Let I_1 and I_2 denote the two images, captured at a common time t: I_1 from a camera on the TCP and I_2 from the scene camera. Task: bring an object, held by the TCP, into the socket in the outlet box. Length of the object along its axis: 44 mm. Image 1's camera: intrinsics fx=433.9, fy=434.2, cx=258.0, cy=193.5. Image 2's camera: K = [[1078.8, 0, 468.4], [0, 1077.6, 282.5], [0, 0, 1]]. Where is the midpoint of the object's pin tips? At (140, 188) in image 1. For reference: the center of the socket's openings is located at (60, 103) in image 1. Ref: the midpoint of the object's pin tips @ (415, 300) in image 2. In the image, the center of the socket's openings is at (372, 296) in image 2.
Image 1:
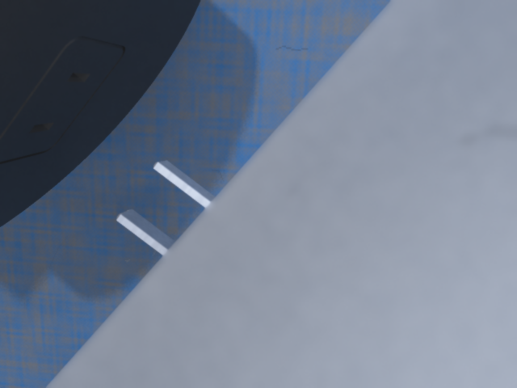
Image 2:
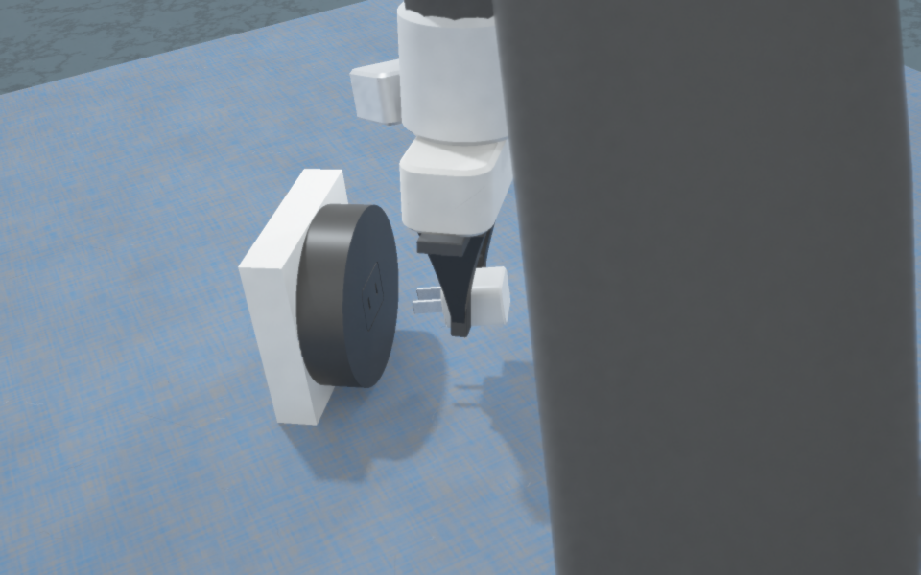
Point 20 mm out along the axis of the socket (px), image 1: (139, 172)
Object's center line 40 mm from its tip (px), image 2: (497, 295)
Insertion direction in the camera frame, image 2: [-0.98, -0.04, 0.22]
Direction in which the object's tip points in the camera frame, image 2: [-0.98, 0.07, 0.17]
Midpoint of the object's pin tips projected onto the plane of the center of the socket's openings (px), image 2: (371, 299)
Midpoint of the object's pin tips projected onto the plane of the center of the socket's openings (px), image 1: (53, 112)
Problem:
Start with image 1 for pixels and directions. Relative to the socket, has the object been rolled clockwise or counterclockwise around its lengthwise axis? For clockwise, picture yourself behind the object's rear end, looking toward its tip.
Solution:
Clockwise
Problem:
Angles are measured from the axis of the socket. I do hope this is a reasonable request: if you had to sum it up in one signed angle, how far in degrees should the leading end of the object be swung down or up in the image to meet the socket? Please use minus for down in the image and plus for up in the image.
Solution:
+4°
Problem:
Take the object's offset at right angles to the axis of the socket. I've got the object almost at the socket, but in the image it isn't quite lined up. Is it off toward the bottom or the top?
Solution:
bottom
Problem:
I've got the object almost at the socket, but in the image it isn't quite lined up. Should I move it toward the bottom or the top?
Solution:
top
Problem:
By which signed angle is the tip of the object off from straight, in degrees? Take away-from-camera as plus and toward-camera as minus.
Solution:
+5°
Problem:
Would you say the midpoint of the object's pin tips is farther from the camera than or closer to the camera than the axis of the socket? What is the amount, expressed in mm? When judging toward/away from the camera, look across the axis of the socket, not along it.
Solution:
Farther, 1 mm
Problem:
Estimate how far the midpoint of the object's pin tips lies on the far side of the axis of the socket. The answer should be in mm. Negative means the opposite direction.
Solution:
1
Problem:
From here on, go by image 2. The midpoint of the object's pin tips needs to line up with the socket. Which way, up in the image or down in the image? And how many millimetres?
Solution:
Up, 1 mm
